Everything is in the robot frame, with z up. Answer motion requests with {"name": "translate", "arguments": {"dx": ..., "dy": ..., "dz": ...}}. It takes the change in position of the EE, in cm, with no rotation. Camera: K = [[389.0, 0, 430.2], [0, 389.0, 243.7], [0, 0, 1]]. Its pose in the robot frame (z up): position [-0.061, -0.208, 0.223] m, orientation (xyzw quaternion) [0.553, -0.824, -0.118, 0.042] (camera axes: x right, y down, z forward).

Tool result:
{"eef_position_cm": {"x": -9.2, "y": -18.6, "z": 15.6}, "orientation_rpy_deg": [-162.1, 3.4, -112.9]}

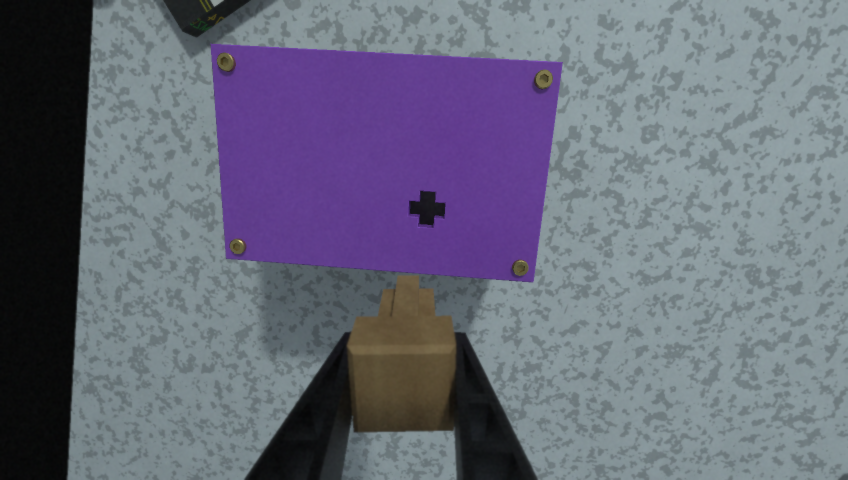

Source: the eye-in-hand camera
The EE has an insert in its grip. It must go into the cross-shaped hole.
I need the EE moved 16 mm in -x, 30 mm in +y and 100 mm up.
{"name": "translate", "arguments": {"dx": -1.6, "dy": 3.0, "dz": 10.0}}

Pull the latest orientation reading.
[-162.1, 3.4, -112.9]
